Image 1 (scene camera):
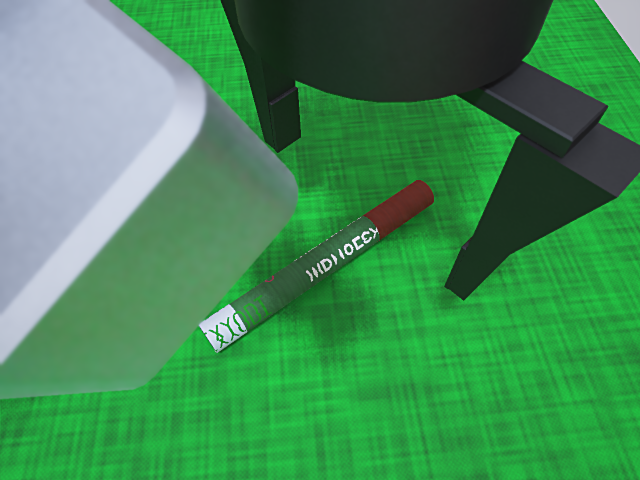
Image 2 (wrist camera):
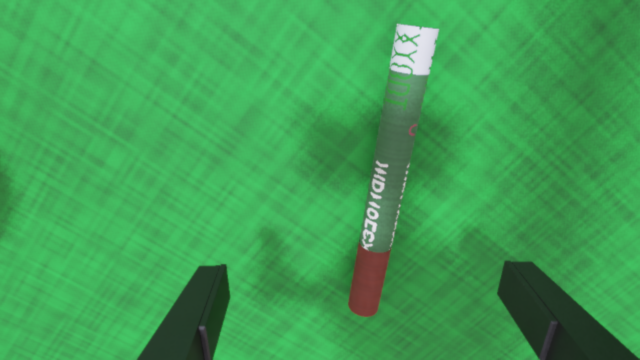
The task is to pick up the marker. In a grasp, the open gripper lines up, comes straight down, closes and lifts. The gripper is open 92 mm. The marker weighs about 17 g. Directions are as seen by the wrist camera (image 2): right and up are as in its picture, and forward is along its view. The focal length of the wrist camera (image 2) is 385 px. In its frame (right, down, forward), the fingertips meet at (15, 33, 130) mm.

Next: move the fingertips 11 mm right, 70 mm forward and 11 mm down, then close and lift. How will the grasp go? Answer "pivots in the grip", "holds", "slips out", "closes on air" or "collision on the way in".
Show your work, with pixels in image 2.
Open fingertips: (281, 266) and (458, 264)
Their height above the table: 5 mm
Way in: clear.
The fingers overlap it by 11 mm from their tips.
Width at the pads: 17 mm
Once gripped, the pads press on it head-on.
Weight: about 17 g
Center of mass: (385, 189), 46 mm horizontally from the middle of where it's gripped
The pads can hold that.
Answer: holds
